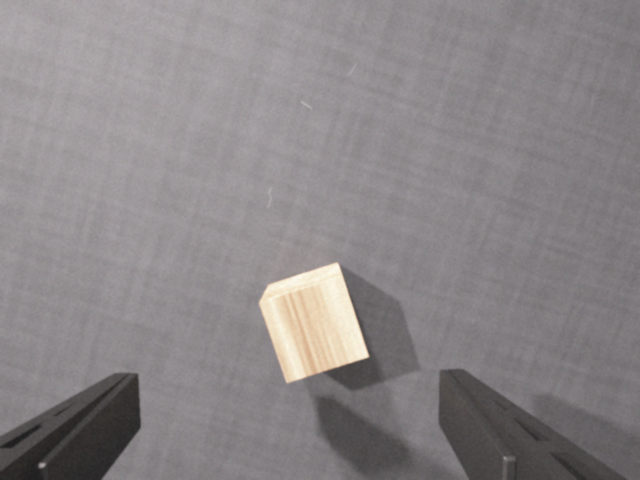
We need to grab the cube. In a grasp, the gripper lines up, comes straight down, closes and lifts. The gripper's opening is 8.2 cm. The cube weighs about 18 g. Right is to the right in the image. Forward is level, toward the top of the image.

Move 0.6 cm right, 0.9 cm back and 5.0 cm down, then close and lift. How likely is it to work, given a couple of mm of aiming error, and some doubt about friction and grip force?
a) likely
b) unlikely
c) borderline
c

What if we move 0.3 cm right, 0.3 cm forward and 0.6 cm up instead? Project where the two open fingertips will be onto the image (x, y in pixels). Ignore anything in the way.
(140, 400) and (456, 396)
